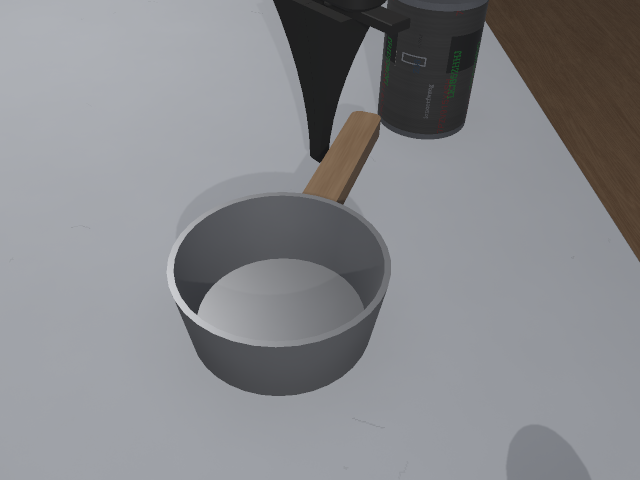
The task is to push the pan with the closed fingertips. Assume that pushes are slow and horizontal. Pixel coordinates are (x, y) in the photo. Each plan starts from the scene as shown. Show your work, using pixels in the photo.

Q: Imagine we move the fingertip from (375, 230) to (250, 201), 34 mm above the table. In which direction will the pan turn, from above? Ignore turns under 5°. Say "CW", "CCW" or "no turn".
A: Center of mass: (287, 287)
Looking along the push, its line passes 47 mm right of the center of mass.
Pushing on the right turns it counterclockwise.
Answer: CCW

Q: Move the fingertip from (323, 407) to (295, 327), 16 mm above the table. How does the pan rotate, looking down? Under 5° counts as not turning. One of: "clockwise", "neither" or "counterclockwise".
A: Center of mass: (287, 287)
Looking along the push, its line passes 3 mm left of the center of mass.
That leaves almost no lever to turn it.
Answer: neither
